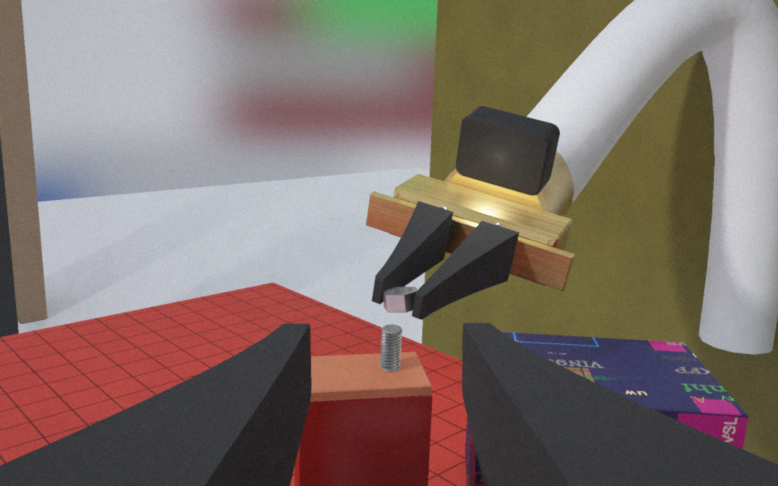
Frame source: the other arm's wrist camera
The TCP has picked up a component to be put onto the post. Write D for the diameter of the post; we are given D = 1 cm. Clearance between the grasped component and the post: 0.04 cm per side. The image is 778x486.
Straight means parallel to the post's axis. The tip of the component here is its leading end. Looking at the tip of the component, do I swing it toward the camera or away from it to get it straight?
Away
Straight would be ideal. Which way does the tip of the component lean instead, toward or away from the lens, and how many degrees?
Toward the lens, 9°
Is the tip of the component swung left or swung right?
It's swung right.
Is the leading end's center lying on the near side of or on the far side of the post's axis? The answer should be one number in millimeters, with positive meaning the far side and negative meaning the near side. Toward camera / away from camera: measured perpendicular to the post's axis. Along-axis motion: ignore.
4.5
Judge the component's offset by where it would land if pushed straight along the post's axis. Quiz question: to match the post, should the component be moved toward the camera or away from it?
Toward it
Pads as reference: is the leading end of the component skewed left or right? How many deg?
Right, 19°
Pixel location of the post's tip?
(392, 328)
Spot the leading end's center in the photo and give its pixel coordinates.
(402, 308)
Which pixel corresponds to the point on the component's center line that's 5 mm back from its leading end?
(401, 298)
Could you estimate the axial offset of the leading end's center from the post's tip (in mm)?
8.8 mm
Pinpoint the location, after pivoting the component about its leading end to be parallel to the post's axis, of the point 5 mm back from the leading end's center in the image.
(402, 298)
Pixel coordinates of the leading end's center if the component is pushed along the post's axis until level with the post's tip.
(401, 324)
